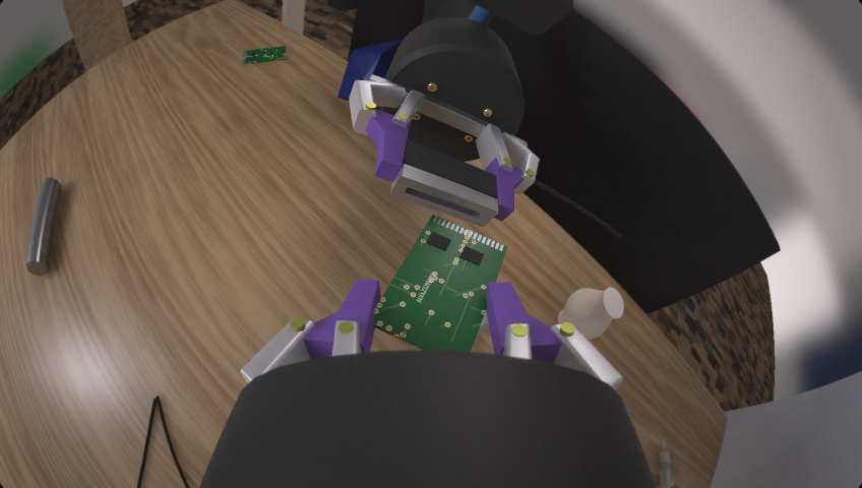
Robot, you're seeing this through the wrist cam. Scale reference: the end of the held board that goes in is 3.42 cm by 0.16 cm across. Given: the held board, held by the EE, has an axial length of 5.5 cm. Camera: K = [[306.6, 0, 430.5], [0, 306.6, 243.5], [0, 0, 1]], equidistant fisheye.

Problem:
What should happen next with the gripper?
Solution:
Tilt the held board's rear end 18.4° right and 11.2° to the far side, pivoting on its tip. Turn it 17.7° clockwise, as seen from its rear end. Shift the held board 10.4 mm left and 5.7 mm to the near side. Then slide it straight in.
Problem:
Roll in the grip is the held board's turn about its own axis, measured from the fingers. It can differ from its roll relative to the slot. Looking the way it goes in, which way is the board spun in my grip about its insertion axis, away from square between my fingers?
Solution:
Clockwise
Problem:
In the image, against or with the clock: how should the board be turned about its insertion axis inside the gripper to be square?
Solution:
against the clock
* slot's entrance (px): [445, 203]
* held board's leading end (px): [469, 231]
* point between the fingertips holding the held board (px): [433, 292]
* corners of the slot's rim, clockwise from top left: [407, 187], [484, 214], [479, 218], [404, 192]
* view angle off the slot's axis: 50.8°
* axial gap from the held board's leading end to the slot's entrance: 9.8 mm
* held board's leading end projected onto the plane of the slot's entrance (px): [469, 212]
